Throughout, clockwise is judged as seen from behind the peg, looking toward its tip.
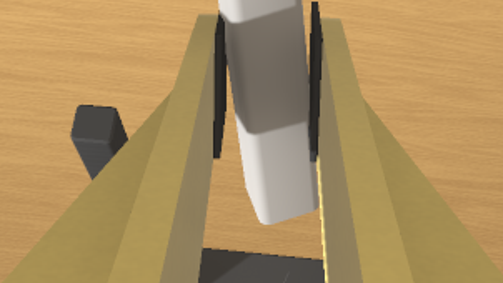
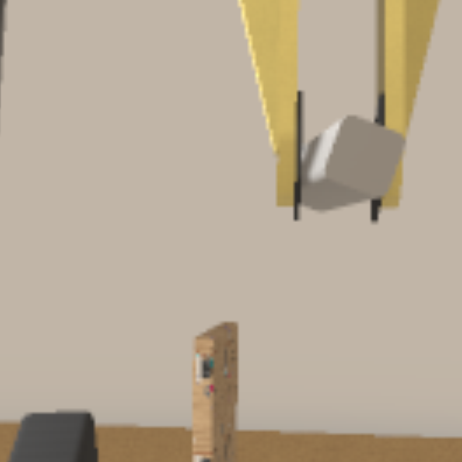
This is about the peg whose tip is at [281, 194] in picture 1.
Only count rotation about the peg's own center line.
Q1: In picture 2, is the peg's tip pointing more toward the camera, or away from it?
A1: toward
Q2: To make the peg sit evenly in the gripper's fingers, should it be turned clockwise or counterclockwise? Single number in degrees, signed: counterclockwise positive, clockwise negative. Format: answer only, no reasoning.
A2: -19
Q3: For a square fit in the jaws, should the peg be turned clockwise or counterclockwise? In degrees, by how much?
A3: clockwise, 19 deg
